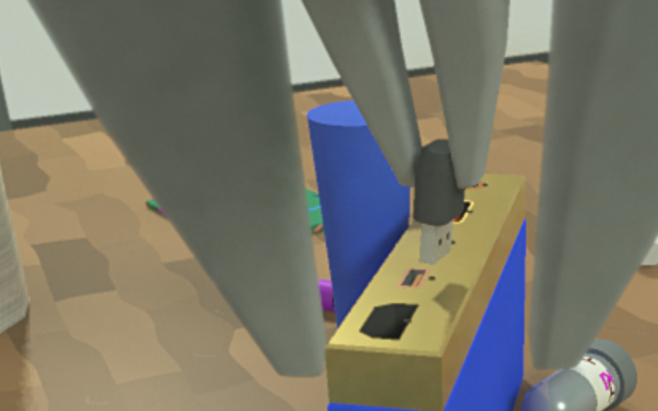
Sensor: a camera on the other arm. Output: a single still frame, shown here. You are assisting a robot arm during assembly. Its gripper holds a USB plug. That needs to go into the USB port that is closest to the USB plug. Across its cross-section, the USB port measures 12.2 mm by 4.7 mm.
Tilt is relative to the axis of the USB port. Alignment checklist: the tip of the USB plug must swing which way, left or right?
right
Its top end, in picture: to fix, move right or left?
left
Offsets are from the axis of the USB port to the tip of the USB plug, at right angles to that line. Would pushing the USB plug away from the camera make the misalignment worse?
No
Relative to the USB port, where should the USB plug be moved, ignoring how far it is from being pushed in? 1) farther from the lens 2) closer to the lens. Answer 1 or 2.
1
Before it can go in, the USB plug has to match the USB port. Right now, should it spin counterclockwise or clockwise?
counterclockwise
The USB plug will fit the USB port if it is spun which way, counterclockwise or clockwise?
counterclockwise
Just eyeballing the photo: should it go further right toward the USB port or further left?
It should go further left.
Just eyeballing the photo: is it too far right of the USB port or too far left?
It's too far right.
